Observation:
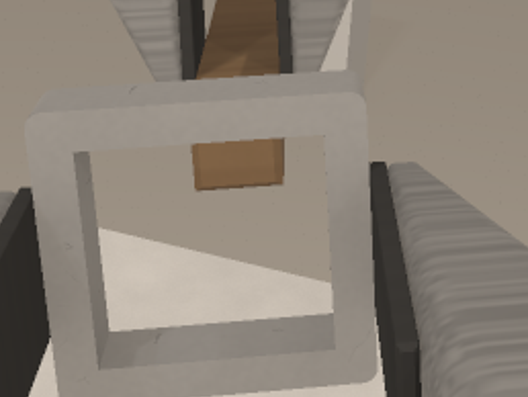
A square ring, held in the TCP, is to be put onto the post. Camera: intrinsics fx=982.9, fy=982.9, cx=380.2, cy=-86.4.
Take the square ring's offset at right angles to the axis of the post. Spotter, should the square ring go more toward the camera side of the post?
No
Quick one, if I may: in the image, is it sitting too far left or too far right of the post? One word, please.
left
